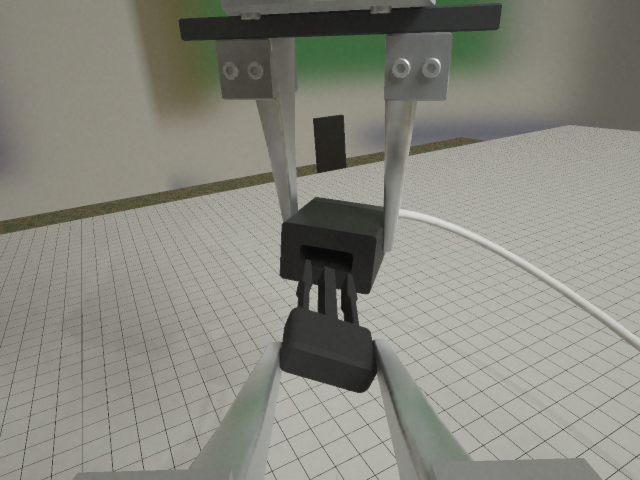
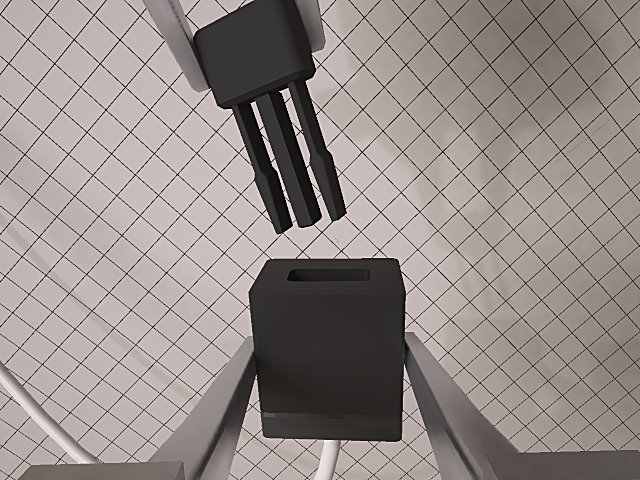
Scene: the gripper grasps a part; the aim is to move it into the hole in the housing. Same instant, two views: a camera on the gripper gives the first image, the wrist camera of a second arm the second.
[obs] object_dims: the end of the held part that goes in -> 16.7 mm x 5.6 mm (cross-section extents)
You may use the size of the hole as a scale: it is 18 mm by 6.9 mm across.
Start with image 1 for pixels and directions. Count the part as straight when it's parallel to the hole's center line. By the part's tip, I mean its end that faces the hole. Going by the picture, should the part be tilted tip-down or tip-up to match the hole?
tip-down
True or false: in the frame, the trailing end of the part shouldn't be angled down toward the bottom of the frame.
True
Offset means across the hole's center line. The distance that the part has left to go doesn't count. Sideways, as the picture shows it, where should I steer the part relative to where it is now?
Further left
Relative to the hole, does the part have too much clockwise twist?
Yes.
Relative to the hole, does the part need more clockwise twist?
No.
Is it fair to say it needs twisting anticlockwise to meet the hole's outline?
Yes
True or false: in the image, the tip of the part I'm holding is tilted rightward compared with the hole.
False
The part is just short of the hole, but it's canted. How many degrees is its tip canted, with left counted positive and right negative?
+16°
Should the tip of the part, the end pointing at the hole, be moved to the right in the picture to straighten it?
Yes
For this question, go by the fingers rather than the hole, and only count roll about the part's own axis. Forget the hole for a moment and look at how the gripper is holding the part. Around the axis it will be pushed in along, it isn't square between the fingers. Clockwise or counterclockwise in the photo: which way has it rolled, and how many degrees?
clockwise, 22 degrees
